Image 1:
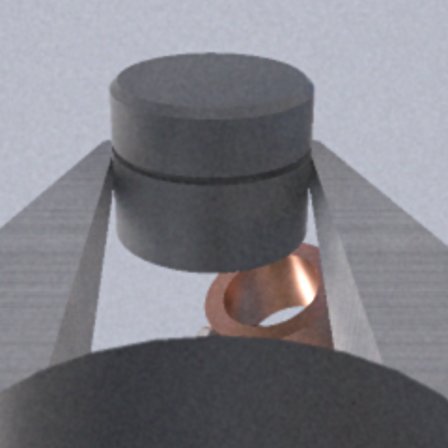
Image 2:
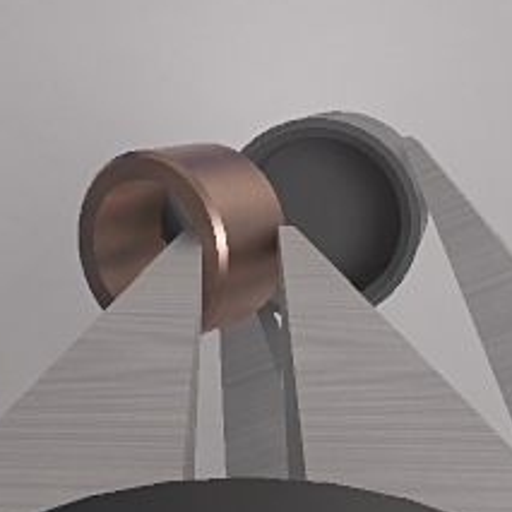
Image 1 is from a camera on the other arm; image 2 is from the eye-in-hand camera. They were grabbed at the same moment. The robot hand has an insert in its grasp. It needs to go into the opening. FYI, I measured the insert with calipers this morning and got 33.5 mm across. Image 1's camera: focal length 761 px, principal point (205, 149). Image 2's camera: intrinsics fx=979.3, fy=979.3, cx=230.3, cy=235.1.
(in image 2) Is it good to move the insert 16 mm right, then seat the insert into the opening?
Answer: Not yet. Swing the insert's tail end 21.6° right, pivoting on its leading end. Then make that move, and guide it straight in.
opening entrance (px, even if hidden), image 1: (211, 223)
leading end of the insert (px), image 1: (270, 288)
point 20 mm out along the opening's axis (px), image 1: (211, 301)
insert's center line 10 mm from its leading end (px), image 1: (282, 318)
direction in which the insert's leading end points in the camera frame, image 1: [-0.34, -0.81, -0.48]
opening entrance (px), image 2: (315, 222)
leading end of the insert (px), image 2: (210, 233)
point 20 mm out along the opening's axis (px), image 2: (296, 238)
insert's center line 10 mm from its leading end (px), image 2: (175, 242)
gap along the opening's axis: 21 mm
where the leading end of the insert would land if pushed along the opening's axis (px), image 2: (238, 216)
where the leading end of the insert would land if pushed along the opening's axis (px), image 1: (273, 209)
